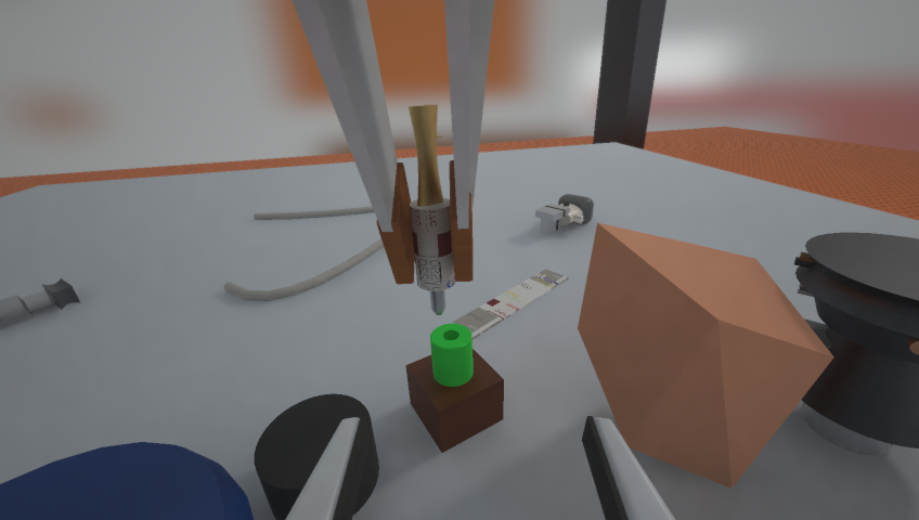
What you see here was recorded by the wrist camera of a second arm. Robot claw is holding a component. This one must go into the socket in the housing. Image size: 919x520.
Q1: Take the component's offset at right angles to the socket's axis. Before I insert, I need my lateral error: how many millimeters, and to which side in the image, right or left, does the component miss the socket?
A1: 4.0 mm, left
